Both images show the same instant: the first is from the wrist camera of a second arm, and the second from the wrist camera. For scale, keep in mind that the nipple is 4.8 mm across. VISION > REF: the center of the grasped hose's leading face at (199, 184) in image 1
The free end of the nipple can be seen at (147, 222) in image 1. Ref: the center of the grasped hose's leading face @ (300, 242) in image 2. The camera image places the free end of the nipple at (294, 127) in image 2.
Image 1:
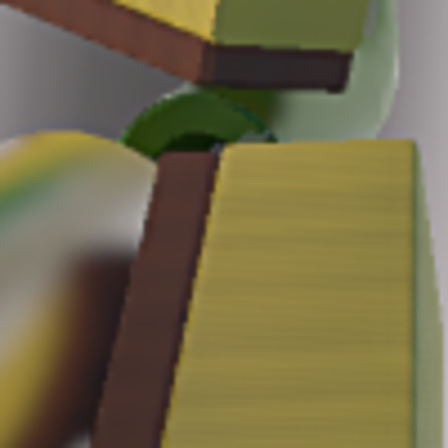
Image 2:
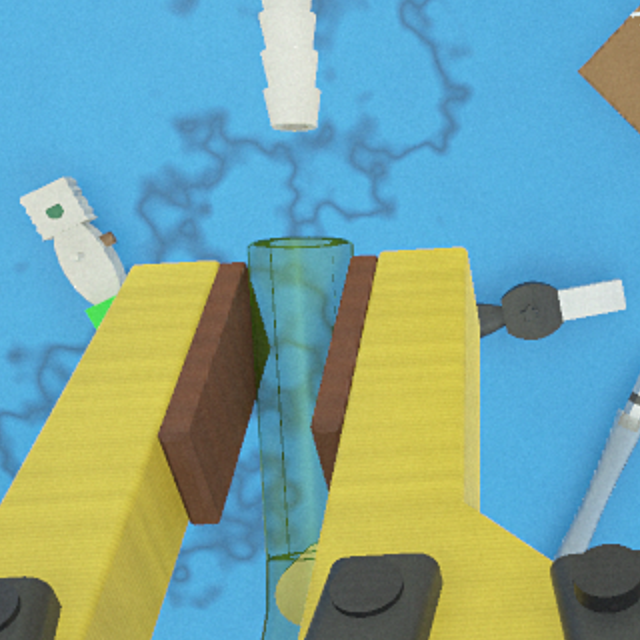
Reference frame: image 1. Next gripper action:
It's lined up and straight, so push it straight on.
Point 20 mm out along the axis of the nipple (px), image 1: (238, 154)
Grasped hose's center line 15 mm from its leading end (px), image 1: (260, 138)
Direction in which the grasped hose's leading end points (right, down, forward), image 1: [-0.02, 0.25, -0.97]
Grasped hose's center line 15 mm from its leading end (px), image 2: (310, 413)
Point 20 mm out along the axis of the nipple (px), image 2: (308, 355)
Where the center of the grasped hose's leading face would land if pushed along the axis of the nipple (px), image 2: (293, 127)
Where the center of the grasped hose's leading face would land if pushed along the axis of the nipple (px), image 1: (150, 221)

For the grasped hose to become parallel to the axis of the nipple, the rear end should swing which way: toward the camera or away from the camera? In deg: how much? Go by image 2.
0 degrees
